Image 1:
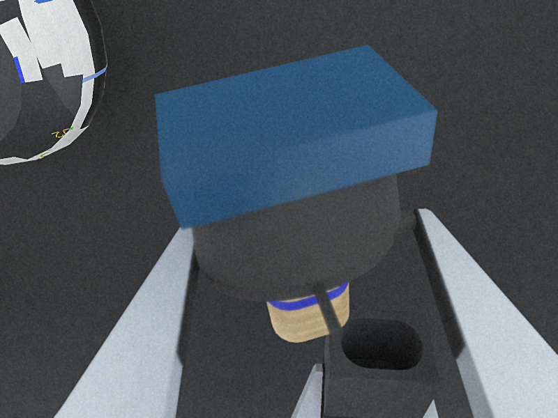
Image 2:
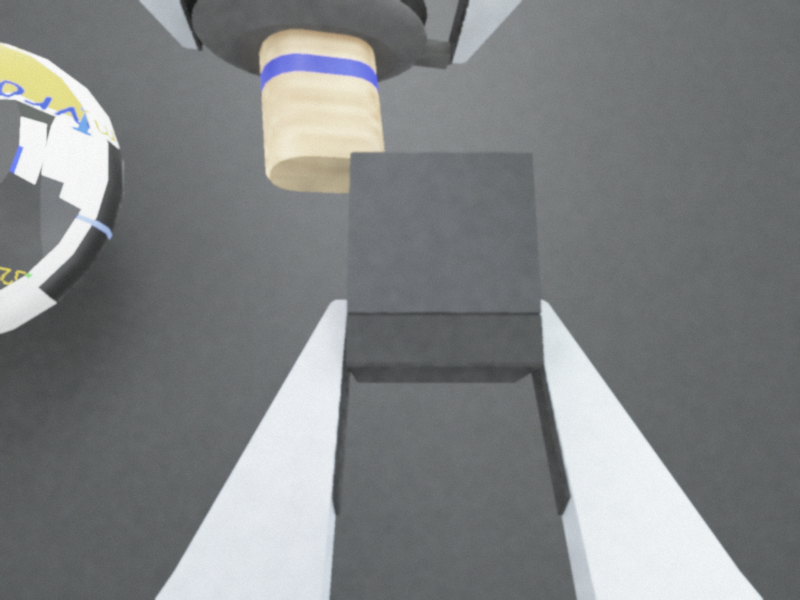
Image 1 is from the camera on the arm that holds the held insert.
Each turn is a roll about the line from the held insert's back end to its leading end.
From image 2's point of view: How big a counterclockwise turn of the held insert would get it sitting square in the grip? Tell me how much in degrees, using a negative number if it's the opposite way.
13.3
